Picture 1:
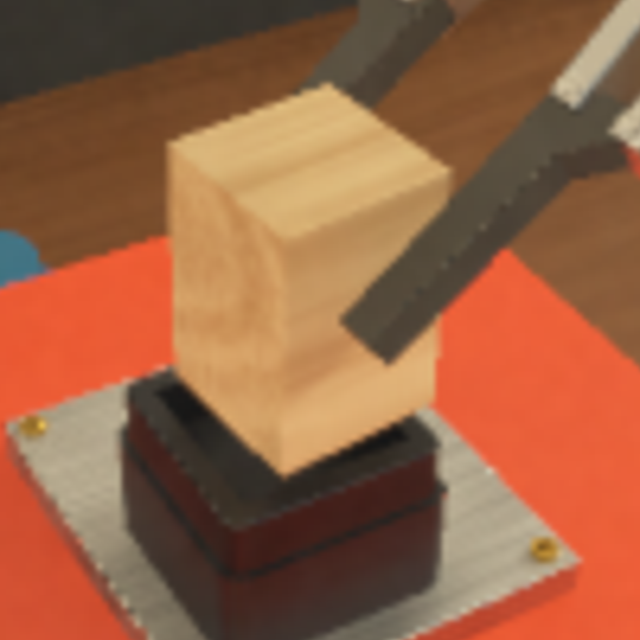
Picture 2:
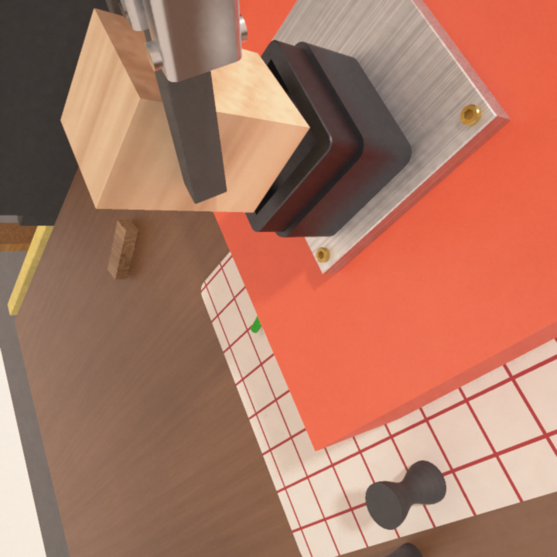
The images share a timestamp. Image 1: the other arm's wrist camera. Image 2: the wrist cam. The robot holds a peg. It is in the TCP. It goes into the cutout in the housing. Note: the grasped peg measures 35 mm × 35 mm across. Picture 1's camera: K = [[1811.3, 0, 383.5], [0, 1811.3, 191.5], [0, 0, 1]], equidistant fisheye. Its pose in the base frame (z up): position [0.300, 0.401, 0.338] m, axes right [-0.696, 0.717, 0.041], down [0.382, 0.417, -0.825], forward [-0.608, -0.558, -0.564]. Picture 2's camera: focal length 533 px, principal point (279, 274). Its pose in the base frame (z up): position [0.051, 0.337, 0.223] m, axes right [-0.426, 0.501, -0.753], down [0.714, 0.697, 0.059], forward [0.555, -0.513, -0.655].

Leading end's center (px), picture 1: (303, 388)
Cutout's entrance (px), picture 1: (280, 414)
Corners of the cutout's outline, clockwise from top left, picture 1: (154, 390), (313, 334), (410, 438), (243, 504)
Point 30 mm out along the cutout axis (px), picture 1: (281, 290)
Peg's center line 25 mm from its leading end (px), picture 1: (305, 283)
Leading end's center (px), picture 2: (255, 134)
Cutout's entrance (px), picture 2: (263, 139)
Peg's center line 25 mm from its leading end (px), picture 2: (187, 124)
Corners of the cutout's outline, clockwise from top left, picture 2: (271, 58), (317, 142), (256, 215), (220, 136)
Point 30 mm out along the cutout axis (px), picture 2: (185, 128)
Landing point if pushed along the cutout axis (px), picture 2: (272, 136)
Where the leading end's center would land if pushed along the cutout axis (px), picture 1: (302, 415)
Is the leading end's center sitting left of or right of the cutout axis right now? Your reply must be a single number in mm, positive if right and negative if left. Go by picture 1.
4.3
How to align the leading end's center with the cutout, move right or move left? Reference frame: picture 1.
Left
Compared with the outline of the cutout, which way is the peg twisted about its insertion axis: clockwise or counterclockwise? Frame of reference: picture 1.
It's twisted counterclockwise.
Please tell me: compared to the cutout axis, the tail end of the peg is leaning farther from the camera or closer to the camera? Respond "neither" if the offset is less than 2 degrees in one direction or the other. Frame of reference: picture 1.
neither
